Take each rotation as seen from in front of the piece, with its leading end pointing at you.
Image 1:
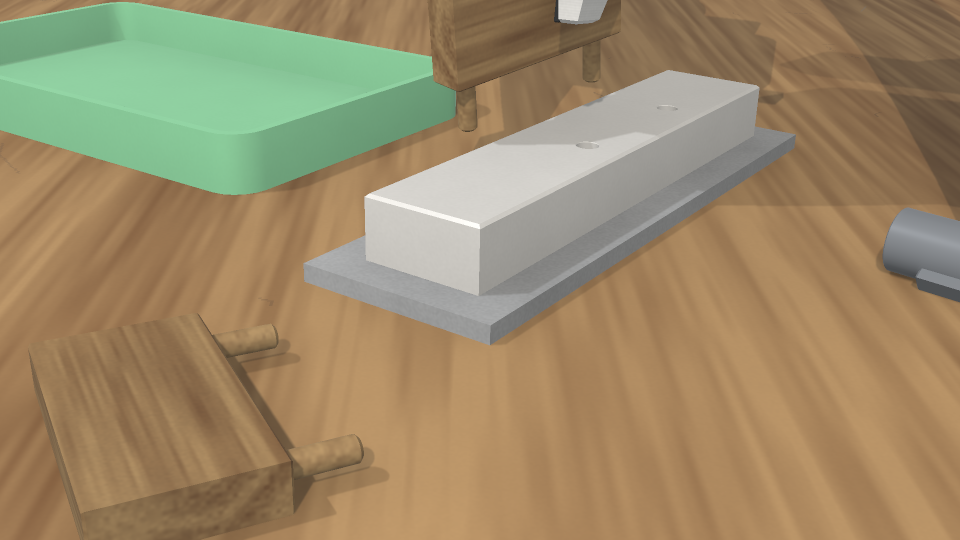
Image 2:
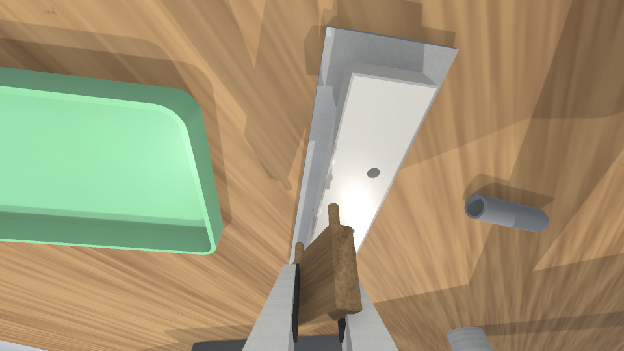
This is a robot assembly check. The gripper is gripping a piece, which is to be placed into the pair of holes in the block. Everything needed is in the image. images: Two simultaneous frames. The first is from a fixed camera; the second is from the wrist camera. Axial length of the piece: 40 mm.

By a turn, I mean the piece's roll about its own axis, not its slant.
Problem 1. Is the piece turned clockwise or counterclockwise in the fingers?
Counterclockwise
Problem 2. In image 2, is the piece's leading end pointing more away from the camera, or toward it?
Away
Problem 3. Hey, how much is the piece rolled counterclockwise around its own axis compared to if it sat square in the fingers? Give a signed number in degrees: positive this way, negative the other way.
23
